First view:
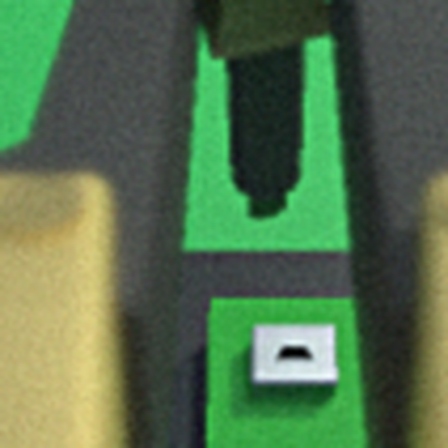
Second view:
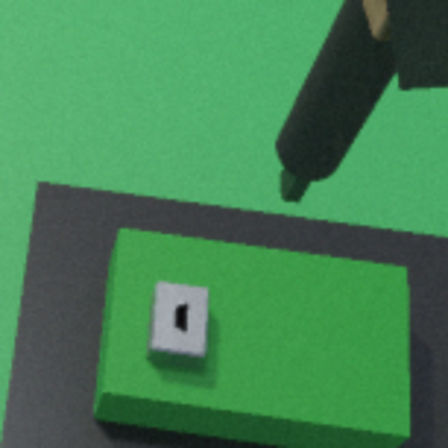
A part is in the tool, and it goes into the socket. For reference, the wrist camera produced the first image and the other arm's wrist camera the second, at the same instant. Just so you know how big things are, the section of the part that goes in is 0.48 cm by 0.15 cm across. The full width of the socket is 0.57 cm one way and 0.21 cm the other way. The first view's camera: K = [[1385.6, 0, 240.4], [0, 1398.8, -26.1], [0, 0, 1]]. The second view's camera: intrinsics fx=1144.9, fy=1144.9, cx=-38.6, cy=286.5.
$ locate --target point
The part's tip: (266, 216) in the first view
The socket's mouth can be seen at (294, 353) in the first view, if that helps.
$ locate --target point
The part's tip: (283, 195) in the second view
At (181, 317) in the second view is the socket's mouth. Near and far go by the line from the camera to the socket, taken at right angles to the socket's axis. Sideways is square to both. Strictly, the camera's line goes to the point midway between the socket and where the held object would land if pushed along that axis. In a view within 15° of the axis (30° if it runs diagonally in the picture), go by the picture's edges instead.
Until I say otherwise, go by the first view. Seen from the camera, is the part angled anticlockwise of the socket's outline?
Yes
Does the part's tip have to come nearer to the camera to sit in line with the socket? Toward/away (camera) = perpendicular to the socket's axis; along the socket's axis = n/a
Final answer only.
No
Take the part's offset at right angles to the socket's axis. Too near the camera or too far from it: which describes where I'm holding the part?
Too near the camera.
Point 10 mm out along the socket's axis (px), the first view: (295, 324)
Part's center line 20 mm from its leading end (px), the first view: (265, 124)
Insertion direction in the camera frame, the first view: [0.02, 0.62, 0.79]
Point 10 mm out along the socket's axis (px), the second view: (193, 291)
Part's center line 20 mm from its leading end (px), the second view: (334, 102)
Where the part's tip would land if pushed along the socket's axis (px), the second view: (202, 343)
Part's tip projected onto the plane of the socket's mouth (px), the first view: (266, 378)
